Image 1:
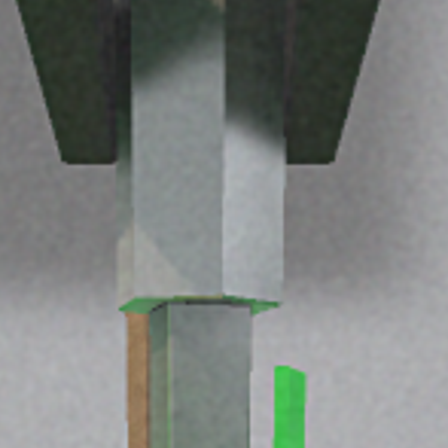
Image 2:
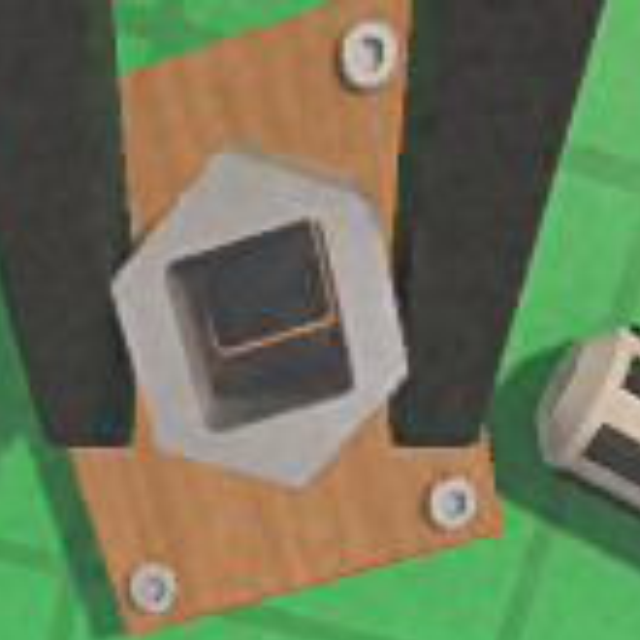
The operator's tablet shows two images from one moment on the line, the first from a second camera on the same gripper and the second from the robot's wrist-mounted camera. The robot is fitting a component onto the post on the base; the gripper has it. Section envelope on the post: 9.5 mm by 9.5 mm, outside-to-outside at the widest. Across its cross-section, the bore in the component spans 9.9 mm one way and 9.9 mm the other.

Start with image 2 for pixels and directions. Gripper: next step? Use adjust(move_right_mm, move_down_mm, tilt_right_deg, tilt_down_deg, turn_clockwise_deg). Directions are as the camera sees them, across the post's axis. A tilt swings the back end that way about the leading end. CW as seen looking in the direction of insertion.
adjust(-0.1, -0.1, 0, 0, 0)
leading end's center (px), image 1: x=198, y=308
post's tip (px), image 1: x=199, y=310
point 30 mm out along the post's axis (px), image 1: x=199, y=13
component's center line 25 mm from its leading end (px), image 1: x=198, y=64
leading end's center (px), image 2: x=261, y=273
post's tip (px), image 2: x=260, y=270
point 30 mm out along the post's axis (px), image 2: x=259, y=317
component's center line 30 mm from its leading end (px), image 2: x=261, y=321
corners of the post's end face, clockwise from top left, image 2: x=186, y=222, x=302, y=184, x=331, y=317, x=219, y=352
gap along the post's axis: 0.2 mm
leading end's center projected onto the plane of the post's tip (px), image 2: x=261, y=272
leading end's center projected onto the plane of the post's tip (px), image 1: x=198, y=310
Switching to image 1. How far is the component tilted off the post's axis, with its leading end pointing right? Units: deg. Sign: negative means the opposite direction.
0
